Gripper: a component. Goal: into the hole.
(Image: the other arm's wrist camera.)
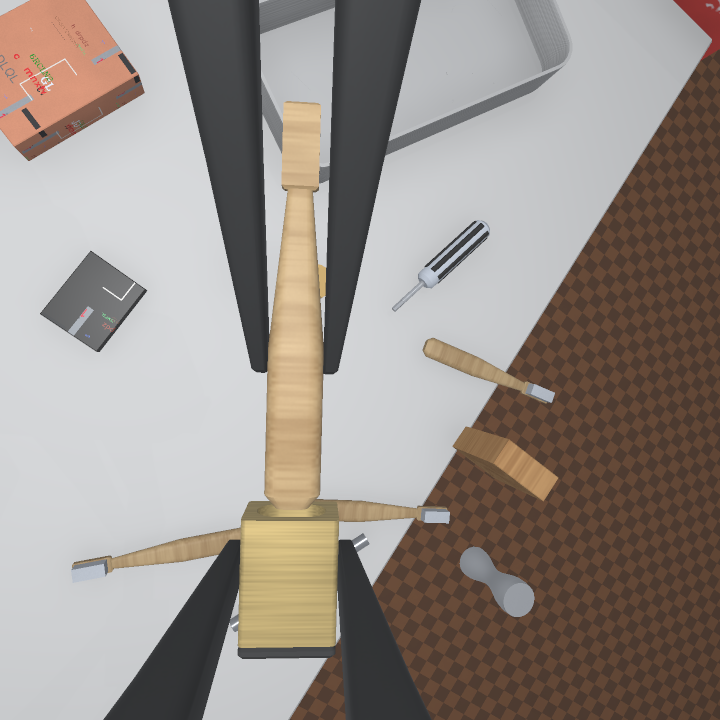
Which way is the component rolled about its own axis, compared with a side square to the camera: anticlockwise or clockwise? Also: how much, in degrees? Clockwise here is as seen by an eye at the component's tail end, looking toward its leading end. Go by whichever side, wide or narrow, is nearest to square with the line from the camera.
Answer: clockwise, 2°
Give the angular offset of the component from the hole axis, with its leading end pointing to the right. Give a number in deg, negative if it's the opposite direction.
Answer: 0
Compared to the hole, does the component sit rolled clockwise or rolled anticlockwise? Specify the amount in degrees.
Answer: 0°
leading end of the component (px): (291, 507)
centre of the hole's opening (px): (291, 510)
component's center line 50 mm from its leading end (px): (296, 341)
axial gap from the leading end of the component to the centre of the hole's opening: 1.0 mm
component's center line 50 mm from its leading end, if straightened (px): (296, 341)
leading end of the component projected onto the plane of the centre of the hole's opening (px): (291, 510)
